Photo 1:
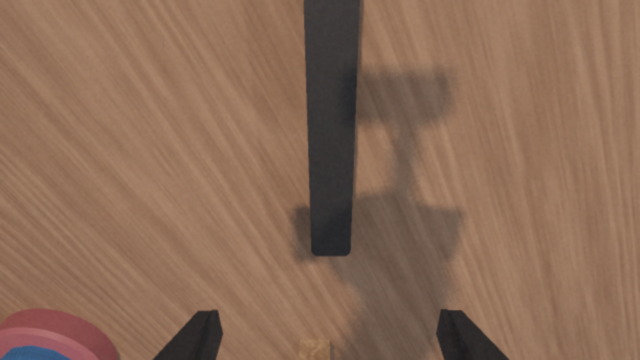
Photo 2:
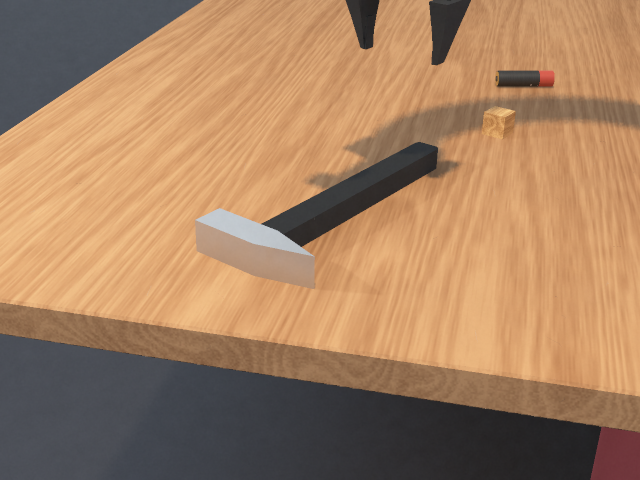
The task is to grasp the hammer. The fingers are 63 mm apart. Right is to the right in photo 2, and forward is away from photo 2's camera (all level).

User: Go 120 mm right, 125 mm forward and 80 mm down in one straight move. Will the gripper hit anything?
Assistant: No
